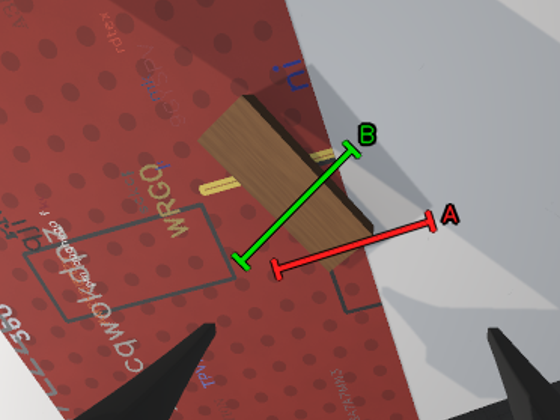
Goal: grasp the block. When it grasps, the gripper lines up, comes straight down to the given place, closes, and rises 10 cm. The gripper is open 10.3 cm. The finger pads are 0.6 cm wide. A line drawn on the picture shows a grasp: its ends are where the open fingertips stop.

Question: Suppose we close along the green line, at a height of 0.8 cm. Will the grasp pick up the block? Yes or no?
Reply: Yes
